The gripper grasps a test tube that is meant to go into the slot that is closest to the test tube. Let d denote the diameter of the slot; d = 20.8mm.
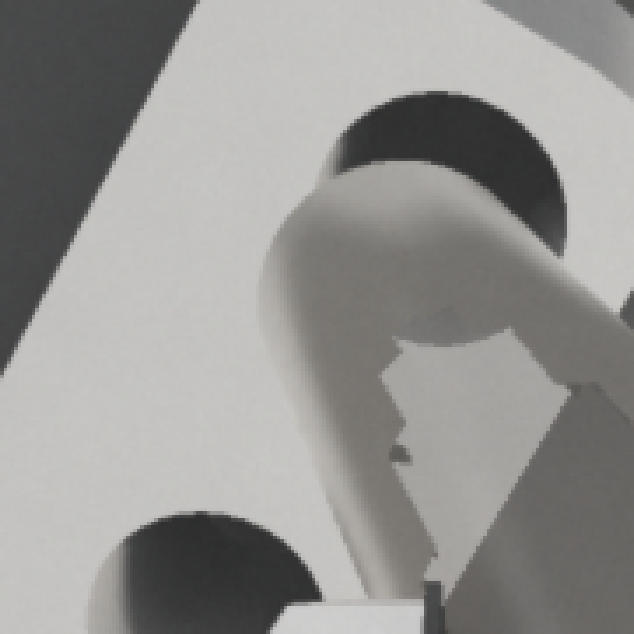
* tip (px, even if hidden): (398, 301)
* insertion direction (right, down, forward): [0.00, -0.35, 0.94]
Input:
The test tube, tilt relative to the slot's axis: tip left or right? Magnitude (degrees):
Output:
left, 13°
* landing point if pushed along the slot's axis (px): (432, 211)
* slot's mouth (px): (439, 220)
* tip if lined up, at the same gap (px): (407, 312)
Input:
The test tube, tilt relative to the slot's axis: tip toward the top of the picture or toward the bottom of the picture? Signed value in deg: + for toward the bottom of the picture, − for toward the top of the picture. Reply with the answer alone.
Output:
1
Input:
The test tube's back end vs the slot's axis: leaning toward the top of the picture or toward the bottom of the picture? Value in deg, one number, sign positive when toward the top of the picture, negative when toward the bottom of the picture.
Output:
1
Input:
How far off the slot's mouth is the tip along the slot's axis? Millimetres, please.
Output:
Unclear when looking along the axis: roughly 16 to 39 mm. A look from the side would settle it.
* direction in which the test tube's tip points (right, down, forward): [-0.22, -0.33, 0.92]
